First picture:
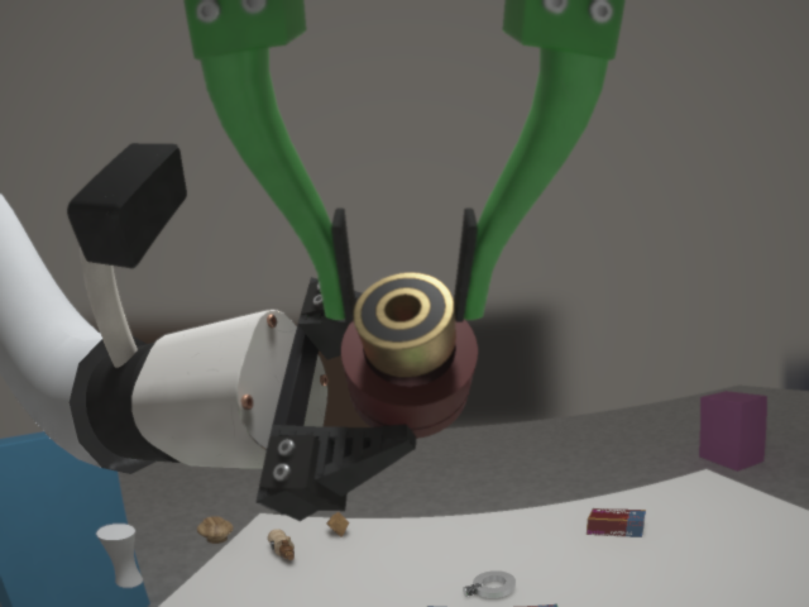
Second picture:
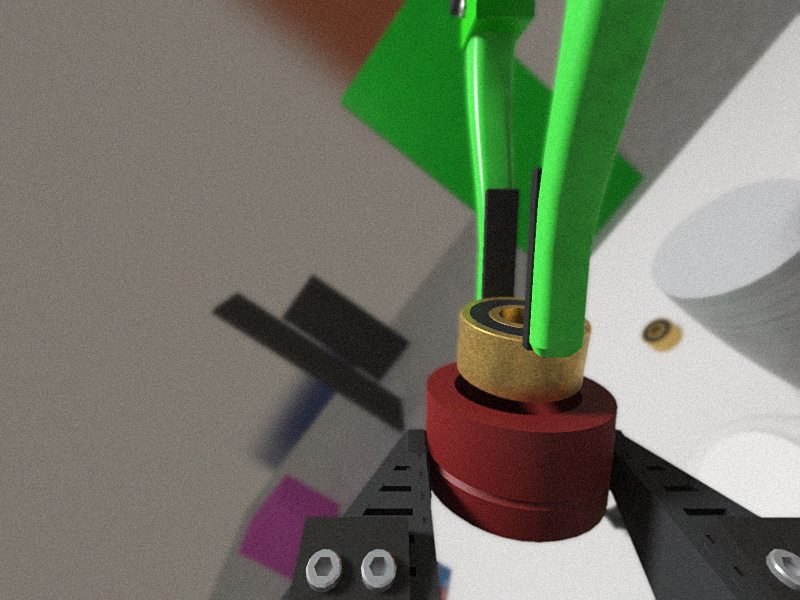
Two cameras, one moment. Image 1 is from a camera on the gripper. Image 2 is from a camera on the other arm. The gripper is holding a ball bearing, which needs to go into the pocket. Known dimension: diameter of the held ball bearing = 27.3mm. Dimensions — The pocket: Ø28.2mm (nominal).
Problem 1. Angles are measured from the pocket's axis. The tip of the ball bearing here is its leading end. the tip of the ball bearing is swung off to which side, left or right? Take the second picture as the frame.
left
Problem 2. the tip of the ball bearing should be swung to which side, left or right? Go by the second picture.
right
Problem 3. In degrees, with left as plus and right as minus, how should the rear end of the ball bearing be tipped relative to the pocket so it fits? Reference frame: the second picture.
+3°
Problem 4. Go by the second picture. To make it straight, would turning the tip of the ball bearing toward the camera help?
Yes
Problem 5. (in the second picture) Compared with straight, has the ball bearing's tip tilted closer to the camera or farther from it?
Farther from the camera.
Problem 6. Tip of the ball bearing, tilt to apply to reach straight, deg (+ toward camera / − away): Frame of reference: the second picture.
8°
